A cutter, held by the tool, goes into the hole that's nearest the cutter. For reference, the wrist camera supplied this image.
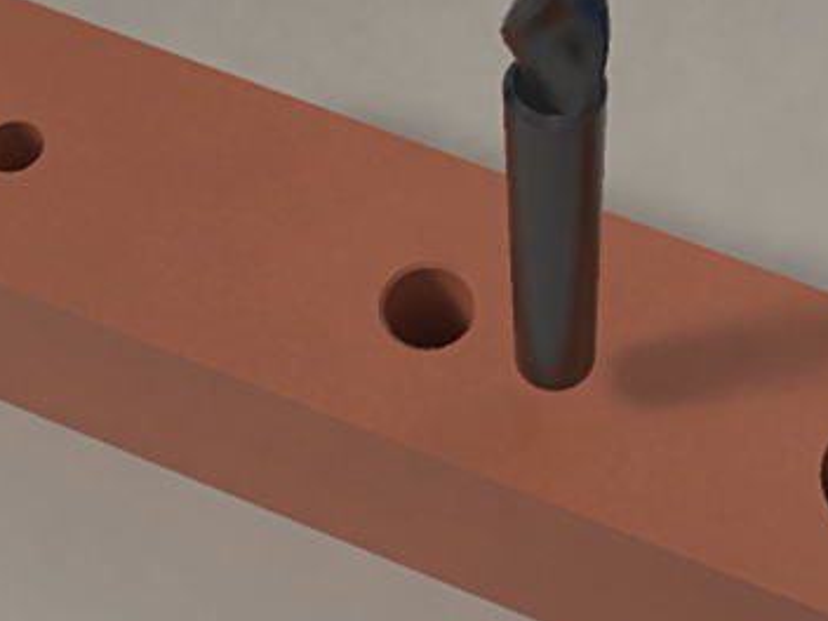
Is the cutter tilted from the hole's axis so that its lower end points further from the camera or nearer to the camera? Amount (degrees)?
1° nearer

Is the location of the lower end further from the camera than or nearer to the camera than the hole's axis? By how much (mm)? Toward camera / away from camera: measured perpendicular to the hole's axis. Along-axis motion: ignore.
7.1 mm nearer

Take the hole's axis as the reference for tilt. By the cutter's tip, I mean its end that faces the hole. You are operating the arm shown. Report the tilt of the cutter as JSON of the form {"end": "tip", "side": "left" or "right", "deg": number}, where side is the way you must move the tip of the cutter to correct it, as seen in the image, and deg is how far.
{"end": "tip", "side": "left", "deg": 3}
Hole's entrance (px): (429, 305)
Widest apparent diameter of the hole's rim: 92 px
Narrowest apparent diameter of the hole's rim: 82 px
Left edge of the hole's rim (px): (383, 304)
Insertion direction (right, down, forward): [-0.05, 0.55, 0.84]
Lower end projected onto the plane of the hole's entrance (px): (550, 394)
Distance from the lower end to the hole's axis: 11.9 mm
